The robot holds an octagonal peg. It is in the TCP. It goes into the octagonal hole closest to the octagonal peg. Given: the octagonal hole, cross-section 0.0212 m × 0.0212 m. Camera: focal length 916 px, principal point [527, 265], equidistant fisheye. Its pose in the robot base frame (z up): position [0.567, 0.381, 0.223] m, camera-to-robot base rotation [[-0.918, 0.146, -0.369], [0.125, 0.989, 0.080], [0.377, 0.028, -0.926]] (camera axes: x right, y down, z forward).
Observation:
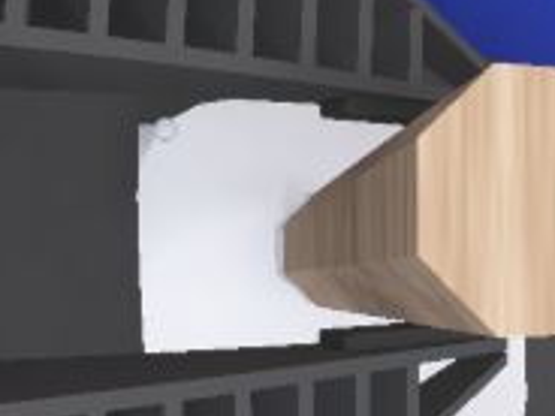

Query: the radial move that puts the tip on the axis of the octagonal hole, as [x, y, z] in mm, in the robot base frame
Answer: [0.0, 0.0, 0.0]
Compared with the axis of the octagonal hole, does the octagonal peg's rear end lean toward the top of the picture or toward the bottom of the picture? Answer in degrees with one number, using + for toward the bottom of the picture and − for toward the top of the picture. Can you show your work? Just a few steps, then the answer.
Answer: Tip at [339, 249]
50 mm back along its center line: [400, 234]
If it were straight, that would be at [408, 253]
The difference has a component of 19.0 px toward the top of the picture
At about 7.7 px/mm, that's 19.0 / 7.7 = 2.5 mm
Its rear end leans asin(2.5 / 50) = 3° that way, so its tip points toward the bottom of the picture
Final answer: -3
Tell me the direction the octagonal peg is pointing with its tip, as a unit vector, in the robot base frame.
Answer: [-0.01, 0.05, -1.00]
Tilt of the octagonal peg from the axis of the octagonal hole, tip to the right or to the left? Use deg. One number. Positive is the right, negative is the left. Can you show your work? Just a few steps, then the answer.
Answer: Tip at [339, 249]
50 mm back along its center line: [400, 234]
If it were straight, that would be at [408, 253]
The difference has a component of 7.7 px to the left
At about 7.44 px/mm, that's 7.7 / 7.44 = 1.0 mm
Its rear end leans asin(1.0 / 50) = 1° that way, so its tip points to the right
Final answer: 1
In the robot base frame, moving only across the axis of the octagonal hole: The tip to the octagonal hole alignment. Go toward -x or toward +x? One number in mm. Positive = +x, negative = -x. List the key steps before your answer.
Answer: Move to the right ≈ 0.0 mm, along [-0.99, 0.13, 0.00]
Move toward the bottom of the picture ≈ 0.0 mm, along [0.13, 0.99, 0.00]
x: 0.0 × -0.99 + 0.0 × 0.13 = 0.0 mm
Final answer: 0.0
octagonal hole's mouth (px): [328, 248]
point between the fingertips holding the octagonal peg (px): [492, 224]
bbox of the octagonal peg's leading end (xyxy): [282, 191, 395, 306]
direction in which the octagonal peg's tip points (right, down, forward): [-0.36, 0.02, 0.93]
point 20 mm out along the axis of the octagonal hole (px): [347, 249]
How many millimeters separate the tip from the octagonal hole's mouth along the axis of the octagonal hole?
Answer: Hard to tell from nearly end-on: about 5 to 24 mm. A side view would settle it.
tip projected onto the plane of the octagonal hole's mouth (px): [328, 248]
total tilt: 3°
